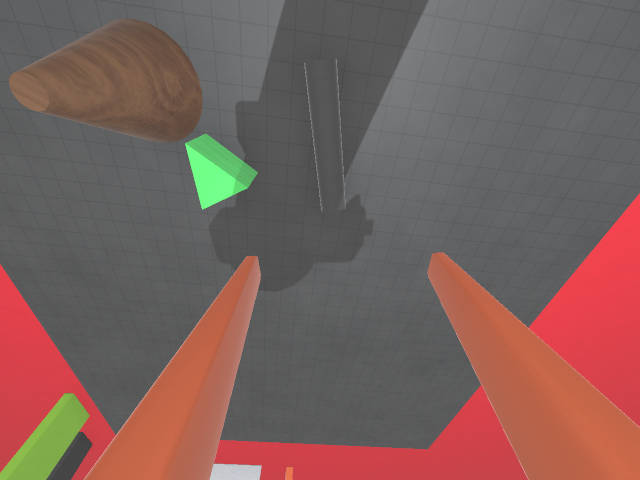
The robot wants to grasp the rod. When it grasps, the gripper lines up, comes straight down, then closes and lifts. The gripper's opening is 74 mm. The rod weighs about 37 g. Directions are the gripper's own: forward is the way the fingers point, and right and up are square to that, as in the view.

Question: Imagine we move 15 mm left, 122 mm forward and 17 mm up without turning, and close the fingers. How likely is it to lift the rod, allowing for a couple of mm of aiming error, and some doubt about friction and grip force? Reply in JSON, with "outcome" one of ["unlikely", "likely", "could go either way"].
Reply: {"outcome": "likely"}

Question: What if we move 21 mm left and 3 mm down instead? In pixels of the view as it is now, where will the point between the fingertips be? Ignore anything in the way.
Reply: (295, 271)

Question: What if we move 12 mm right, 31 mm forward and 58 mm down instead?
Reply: (355, 305)

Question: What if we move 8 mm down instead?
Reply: (343, 278)

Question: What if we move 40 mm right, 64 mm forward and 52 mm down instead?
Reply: (387, 266)
